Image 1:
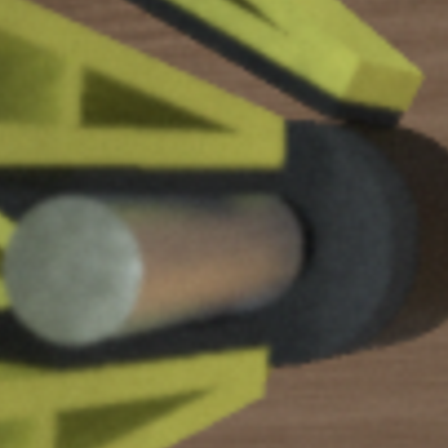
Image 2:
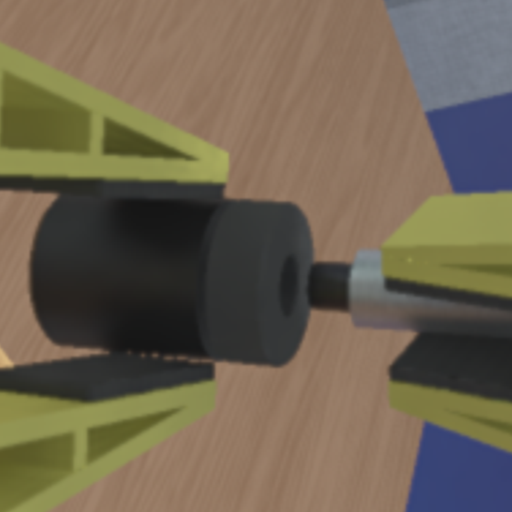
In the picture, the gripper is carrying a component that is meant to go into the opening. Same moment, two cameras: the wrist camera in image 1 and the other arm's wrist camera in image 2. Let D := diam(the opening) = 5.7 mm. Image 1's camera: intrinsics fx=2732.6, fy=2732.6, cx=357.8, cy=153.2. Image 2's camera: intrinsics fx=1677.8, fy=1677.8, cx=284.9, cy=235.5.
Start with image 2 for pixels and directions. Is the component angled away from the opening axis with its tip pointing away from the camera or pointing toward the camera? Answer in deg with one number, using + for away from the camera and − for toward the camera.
-3
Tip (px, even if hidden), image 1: (265, 244)
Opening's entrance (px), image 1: (272, 243)
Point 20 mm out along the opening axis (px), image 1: (162, 252)
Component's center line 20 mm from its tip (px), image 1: (168, 257)
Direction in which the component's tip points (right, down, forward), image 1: [0.25, -0.01, 0.97]
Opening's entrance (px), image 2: (289, 285)
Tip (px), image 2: (312, 285)
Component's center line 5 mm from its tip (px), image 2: (361, 288)
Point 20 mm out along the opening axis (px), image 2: (486, 300)
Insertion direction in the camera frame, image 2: [-0.94, -0.07, 0.33]
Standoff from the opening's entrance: 2 mm
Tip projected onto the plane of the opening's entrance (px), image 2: (290, 283)
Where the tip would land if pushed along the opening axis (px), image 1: (276, 243)
